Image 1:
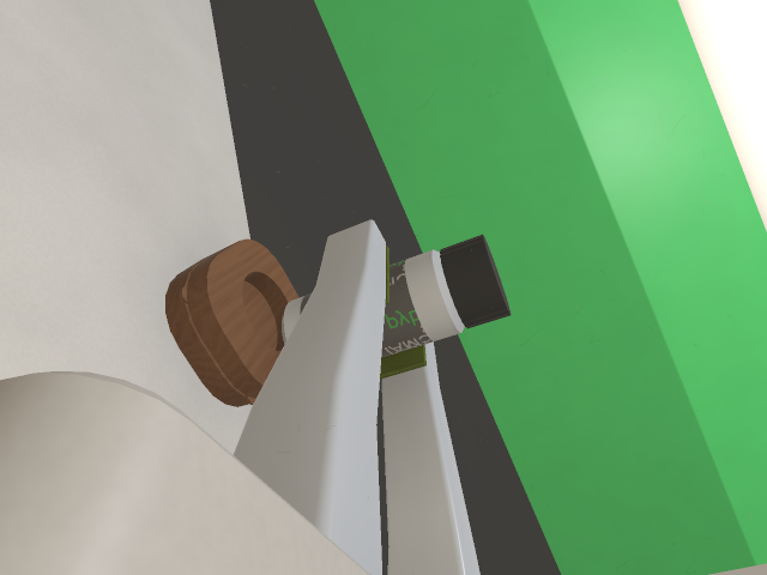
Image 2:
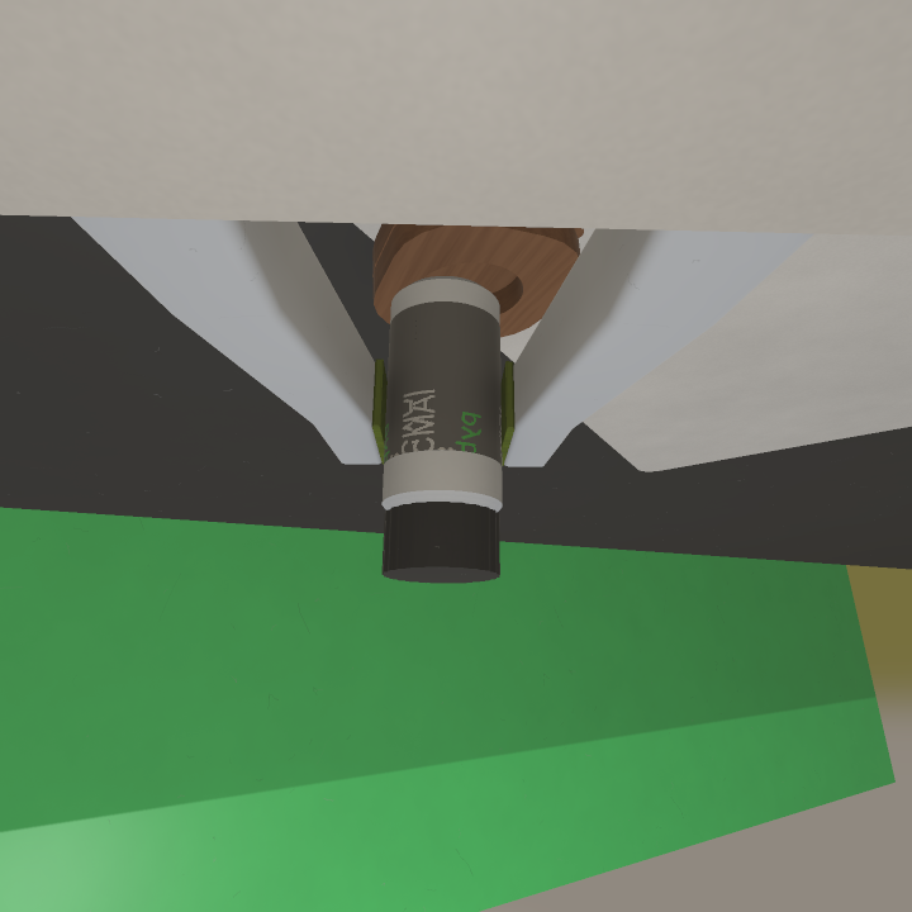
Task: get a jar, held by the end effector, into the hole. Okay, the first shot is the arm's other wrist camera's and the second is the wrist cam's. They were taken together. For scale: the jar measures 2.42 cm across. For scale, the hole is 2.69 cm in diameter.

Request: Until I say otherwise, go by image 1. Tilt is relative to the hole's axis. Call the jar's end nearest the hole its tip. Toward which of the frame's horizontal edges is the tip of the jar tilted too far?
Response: Toward the top edge
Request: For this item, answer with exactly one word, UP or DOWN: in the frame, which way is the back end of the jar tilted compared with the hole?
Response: DOWN
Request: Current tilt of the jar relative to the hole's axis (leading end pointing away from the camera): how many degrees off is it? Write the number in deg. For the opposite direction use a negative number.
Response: -1
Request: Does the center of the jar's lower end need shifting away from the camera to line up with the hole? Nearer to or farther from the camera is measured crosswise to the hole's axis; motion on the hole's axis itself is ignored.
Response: Yes
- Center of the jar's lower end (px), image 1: [299, 340]
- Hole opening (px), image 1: [270, 310]
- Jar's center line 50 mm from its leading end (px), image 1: [458, 287]
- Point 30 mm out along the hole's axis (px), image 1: [352, 275]
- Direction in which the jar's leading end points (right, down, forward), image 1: [-0.91, 0.32, 0.26]
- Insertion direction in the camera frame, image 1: [-0.88, 0.37, 0.29]
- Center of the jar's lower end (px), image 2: [445, 301]
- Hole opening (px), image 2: [468, 294]
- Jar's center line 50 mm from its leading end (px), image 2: [442, 520]
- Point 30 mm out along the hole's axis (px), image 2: [475, 408]
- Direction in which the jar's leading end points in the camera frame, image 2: [0.01, -0.95, 0.31]
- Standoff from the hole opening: 8.8 mm
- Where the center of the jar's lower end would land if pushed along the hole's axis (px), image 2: [443, 267]
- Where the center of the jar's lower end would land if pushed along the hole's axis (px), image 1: [275, 350]
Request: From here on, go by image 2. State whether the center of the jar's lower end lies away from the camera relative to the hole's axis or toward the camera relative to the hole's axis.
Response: Toward
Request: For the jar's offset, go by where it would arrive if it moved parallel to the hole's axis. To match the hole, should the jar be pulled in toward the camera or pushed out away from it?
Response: Pushed out
